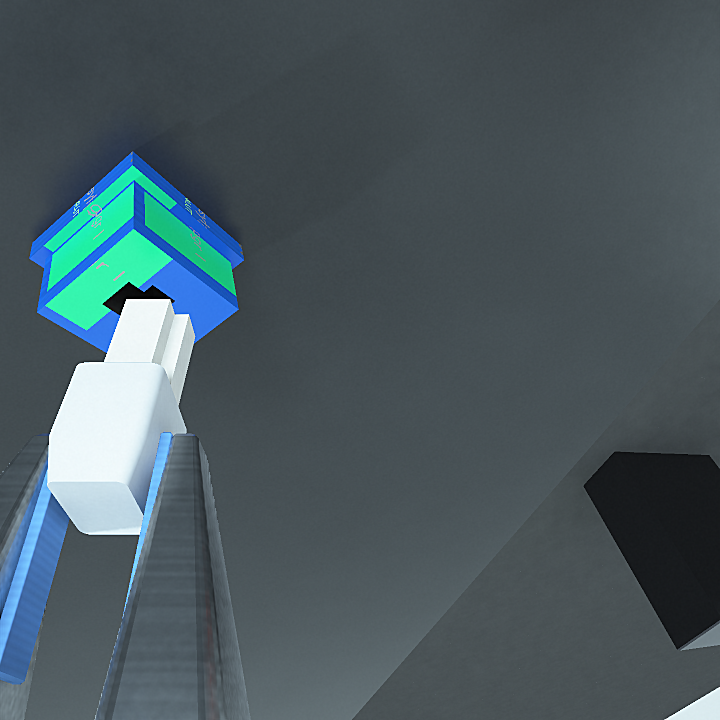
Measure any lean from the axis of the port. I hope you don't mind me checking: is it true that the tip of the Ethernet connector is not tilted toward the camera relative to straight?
No
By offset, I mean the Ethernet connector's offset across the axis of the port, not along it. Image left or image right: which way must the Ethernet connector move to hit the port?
Image left
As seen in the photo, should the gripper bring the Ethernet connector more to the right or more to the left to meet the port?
It should bring it more to the left.
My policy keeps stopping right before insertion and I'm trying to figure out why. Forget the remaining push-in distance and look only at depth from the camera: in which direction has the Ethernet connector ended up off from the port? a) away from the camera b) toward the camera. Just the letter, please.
b
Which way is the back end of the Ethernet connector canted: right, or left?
It's canted left.
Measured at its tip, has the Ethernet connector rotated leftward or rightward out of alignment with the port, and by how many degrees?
Rightward, 13.0°
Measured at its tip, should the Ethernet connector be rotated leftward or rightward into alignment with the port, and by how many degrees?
Leftward, 13.0°
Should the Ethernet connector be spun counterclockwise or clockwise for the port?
Counterclockwise
